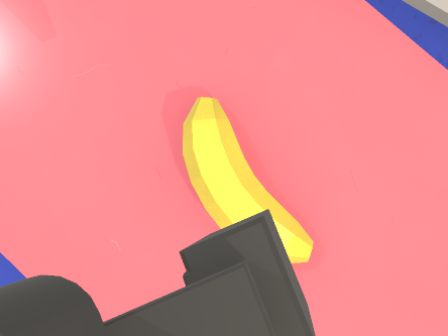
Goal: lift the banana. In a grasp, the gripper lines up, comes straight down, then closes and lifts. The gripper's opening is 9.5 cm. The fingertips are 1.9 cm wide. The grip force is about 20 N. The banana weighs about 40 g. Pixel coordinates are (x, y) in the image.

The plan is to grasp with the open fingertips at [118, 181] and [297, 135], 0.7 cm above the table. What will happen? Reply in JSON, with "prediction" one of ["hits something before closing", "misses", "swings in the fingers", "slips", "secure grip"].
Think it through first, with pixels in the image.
Way in: clear.
The fingers overlap it by 1.9 cm from their tips.
Width at the pads: 3.1 cm
Once gripped, the pads press on it head-on.
Weight: about 40 g
Center of mass: [236, 188], 1.9 cm horizontally from the middle of where it's gripped
The pads can hold that.
Answer: {"prediction": "secure grip"}
